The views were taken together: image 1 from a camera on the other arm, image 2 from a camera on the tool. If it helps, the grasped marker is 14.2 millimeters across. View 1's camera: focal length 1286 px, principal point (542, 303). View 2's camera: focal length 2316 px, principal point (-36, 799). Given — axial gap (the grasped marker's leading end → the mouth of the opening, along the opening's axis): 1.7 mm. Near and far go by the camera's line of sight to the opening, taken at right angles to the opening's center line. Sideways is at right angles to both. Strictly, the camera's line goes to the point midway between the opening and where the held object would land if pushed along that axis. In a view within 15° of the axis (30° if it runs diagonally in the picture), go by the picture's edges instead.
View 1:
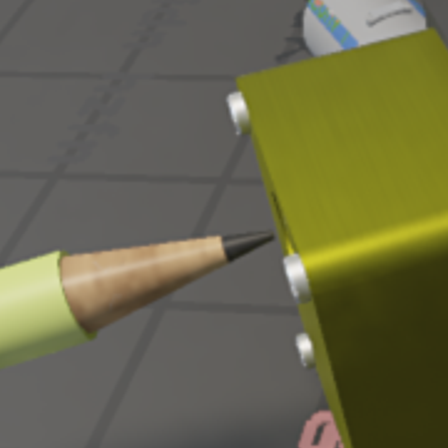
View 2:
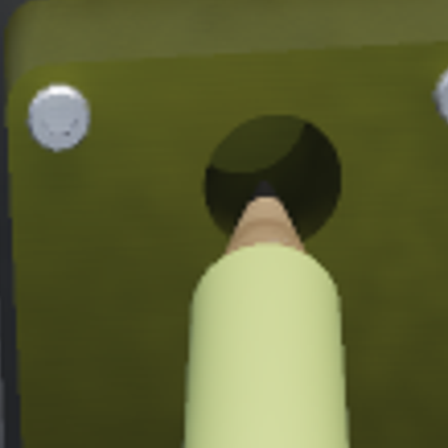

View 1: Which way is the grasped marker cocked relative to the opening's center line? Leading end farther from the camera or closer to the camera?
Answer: closer
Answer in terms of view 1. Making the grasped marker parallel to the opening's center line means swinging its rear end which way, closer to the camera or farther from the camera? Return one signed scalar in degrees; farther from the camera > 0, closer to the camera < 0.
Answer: -9
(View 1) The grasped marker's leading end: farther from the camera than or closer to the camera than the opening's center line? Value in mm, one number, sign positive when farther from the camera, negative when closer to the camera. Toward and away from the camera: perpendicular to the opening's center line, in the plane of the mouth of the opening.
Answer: 0.7
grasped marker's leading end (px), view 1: (273, 234)
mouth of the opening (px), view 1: (286, 236)
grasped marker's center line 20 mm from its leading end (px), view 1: (146, 274)
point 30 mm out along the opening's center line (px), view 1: (87, 293)
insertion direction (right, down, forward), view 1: [0.93, -0.29, 0.21]
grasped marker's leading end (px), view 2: (264, 187)
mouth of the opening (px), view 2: (272, 183)
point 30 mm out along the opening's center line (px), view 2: (306, 271)
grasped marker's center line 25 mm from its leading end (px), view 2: (264, 288)
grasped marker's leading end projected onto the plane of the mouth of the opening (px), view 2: (262, 182)
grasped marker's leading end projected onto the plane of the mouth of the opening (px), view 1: (284, 231)
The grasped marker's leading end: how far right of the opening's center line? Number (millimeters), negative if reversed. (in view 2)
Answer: -0.9
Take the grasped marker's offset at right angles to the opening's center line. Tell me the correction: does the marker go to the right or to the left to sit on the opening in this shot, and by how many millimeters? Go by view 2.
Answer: To the right, 0.9 millimeters
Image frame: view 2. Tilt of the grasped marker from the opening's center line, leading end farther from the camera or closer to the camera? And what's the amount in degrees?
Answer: 4 deg closer
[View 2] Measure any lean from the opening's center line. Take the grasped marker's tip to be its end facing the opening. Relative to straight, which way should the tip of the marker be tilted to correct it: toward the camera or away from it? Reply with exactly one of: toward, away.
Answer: away
